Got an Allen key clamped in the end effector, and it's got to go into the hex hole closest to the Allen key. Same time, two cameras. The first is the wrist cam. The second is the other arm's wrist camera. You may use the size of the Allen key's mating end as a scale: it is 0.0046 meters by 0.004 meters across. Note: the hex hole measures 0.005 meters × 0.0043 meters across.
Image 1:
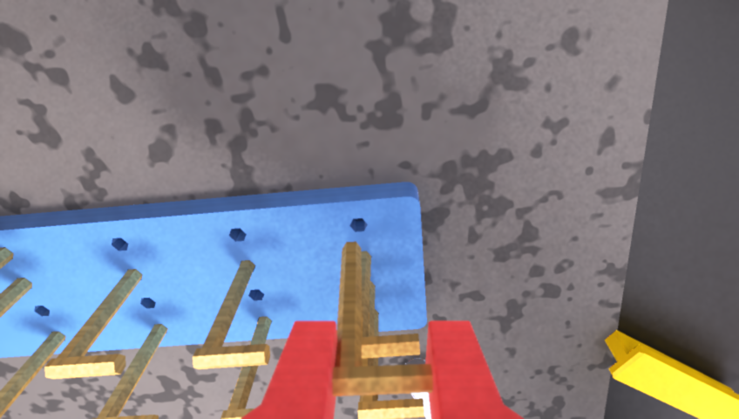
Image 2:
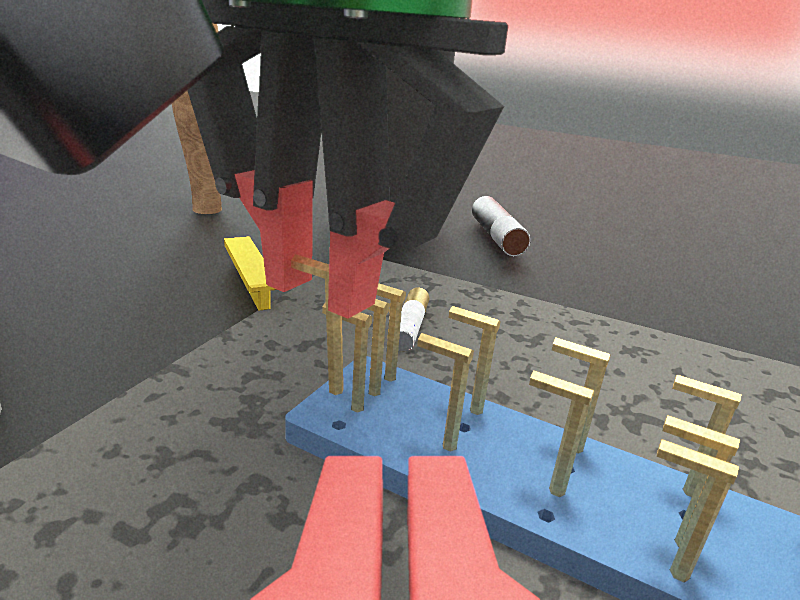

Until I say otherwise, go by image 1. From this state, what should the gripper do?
Tilt the Allen key's tail end 2° to the left, pivoting on its leading end. Roll it 5° anticlockwise, as seen from its tail end. Shift the Allen key 1.2 mm to the right and 2.9 mm away from the viewer. Then guide it straight in.
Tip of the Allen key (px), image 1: [351, 248]
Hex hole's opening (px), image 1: [358, 225]
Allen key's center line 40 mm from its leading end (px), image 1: [347, 387]
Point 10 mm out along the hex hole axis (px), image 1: [356, 246]
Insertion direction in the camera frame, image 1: [0.00, -0.50, 0.87]
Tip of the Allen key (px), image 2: [336, 391]
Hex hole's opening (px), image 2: [338, 425]
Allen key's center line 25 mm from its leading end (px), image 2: [334, 318]
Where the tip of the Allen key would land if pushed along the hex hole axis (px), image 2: [335, 430]
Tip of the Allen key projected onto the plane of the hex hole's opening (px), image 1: [355, 215]
